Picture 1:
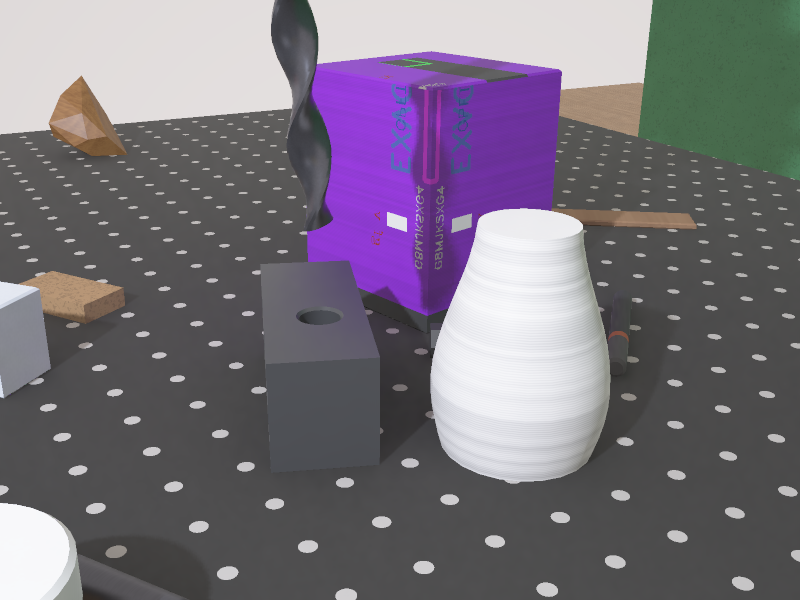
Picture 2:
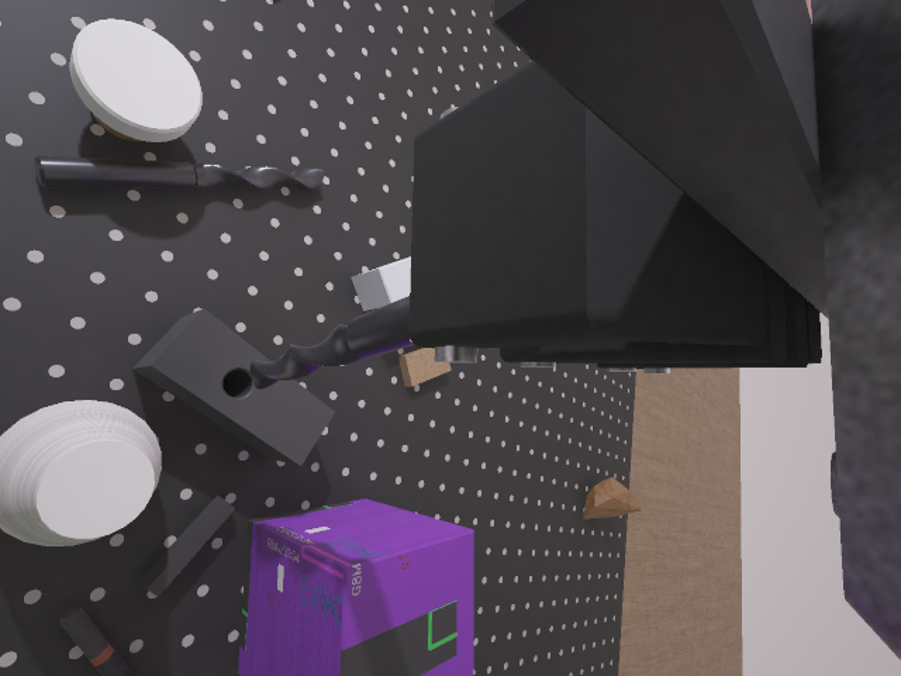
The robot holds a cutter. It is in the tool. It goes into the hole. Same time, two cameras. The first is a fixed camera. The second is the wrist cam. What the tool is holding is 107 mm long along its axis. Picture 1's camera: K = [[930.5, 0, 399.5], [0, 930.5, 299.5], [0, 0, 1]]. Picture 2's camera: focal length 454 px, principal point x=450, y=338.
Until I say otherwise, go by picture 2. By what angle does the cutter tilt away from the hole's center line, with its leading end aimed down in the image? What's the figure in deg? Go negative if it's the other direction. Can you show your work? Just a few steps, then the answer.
Leading end at x=257, y=374
50 mm back along its center line: x=341, y=345
If it were straight, that would be at x=340, y=369
The difference has a component of 23.9 px up in the image
At about 4.01 px/mm, that's 23.9 / 4.01 = 6.0 mm
Its rear end leans asin(6.0 / 50) = 7° that way, so its leading end points down in the image
Answer: +7
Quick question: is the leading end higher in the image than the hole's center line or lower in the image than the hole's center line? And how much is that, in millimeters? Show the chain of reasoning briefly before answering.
Leading end at x=257, y=374, hole at x=238, y=383
Gap along the axis ≈ 25.3 mm
Pushed straight in, it lands at x=229, y=376
Its miss has a component of 7.9 px up in the image
Scale that way ≈ 2.74 px/mm
Offset = 7.9 / 2.74 = 2.9 mm
Answer: higher, 2.9 mm
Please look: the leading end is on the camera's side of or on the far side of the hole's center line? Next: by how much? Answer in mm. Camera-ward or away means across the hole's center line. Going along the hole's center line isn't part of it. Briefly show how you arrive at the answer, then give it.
Picture 2: leading end at x=257, y=374, hole at x=238, y=383
Picture 1: leading end at x=318, y=223, hole at x=319, y=315
Let g be the gap along the axis, d the offset away from picture 2's camera, and s the offset downward in picture 2
s ≈ -2.9 mm
In picture 2 it looks 5.5 mm out along the axis: 0.34 g + 0.94 d + 0.02 s = 5.5
In picture 1 it looks 21.6 mm out along the axis: 0.92 g + 0.28 d + 0.27 s = 21.6
Solving: g = 25.3 mm, d = -3.2 mm
Answer: camera's side, 3.2 mm
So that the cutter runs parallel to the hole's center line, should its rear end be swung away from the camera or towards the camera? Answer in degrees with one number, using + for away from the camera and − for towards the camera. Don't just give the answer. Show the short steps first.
Leading end at x=257, y=374
50 mm back along its center line: x=341, y=345
If it were straight, that would be at x=340, y=369
The difference has a component of 2.8 px away from the camera
At about 3.52 px/mm, that's 2.8 / 3.52 = 0.8 mm
Its rear end leans asin(0.8 / 50) = 1° that way, so its leading end points towards the camera
Answer: -1
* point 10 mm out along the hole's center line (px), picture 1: x=319, y=278
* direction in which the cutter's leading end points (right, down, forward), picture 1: [0.08, 0.89, 0.44]
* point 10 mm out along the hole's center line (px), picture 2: x=249, y=383
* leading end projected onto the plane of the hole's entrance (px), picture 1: x=320, y=322
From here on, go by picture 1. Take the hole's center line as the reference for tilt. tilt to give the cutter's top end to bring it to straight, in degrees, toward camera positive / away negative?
-4°
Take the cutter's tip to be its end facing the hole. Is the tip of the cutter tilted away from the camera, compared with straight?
Yes
